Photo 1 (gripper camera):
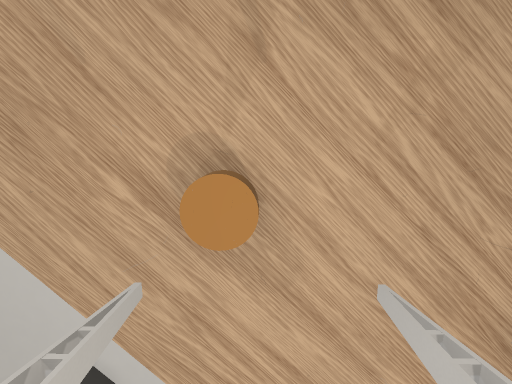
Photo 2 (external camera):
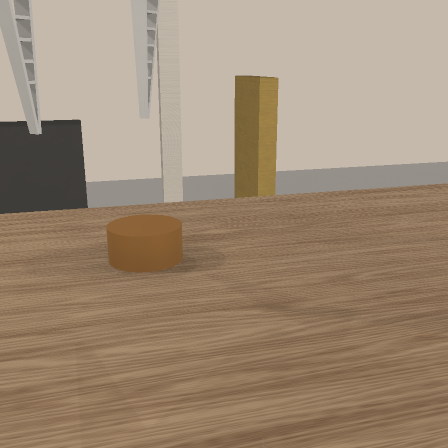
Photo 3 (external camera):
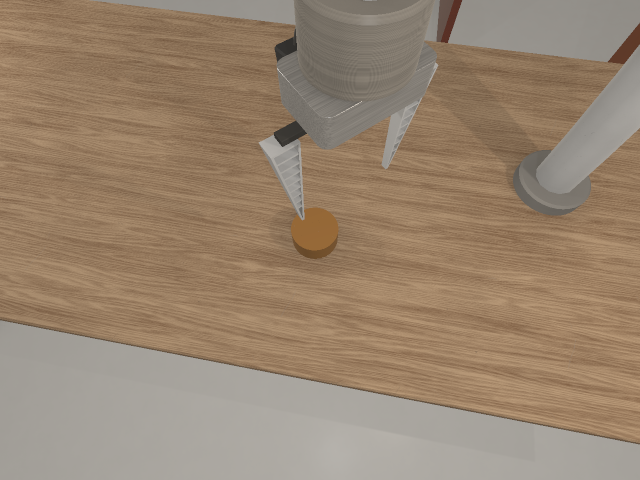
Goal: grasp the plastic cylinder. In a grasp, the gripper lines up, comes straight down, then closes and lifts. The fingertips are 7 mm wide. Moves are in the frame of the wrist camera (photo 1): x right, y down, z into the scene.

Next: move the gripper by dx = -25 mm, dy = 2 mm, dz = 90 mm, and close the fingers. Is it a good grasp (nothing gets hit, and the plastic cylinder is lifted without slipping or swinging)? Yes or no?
No
